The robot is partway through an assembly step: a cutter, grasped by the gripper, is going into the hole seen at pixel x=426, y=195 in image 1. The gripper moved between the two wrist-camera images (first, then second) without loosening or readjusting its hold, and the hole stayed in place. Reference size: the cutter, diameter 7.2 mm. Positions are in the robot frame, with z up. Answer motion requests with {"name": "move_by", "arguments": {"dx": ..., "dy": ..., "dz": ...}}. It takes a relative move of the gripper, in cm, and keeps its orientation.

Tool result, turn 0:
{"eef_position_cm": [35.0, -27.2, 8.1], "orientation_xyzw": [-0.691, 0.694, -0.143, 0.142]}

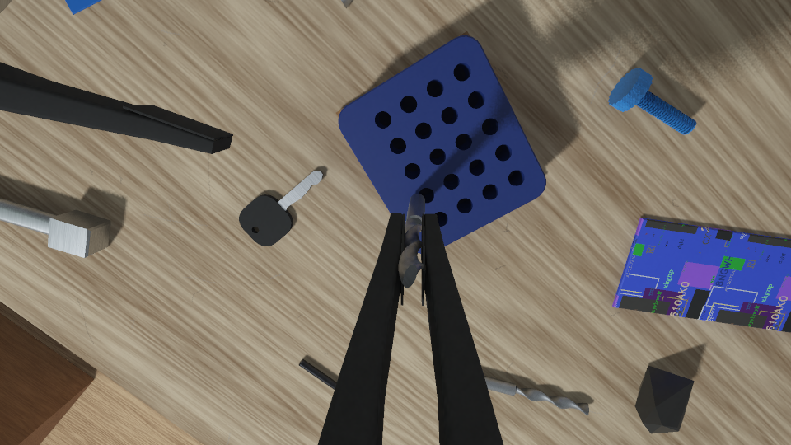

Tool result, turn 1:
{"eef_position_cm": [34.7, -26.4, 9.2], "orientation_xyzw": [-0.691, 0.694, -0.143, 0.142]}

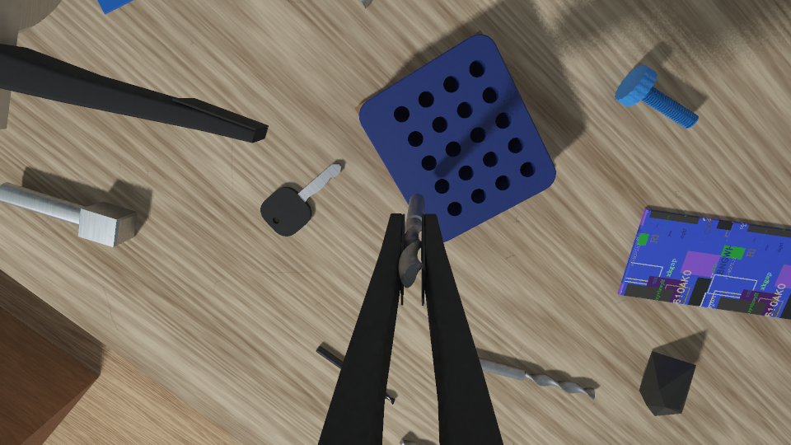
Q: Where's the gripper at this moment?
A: [34.7, -26.4, 9.2]
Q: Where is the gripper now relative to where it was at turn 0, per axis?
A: [-0.3, 0.8, 1.1]
